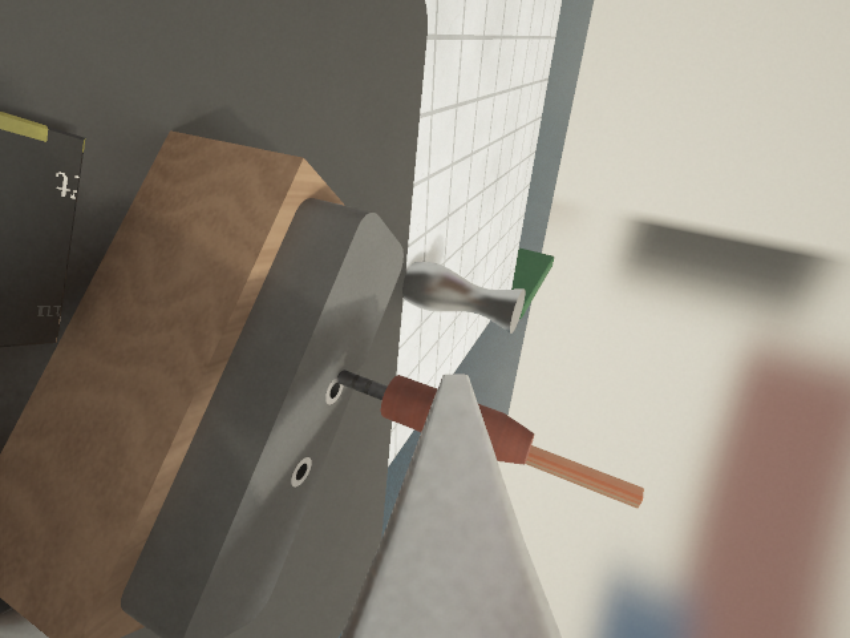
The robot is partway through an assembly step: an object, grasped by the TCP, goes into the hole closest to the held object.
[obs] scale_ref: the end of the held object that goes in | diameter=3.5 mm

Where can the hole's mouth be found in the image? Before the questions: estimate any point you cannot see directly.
[334, 390]
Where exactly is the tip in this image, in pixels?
[340, 376]
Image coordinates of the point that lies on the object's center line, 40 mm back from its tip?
[502, 438]
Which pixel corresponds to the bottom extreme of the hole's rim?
[331, 398]
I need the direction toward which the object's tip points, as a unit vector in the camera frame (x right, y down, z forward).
[-0.90, -0.28, 0.33]
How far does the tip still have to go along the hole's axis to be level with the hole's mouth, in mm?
0.2 mm
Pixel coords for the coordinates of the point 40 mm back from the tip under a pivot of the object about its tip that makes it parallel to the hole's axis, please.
[502, 438]
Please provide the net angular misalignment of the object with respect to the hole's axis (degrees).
0°
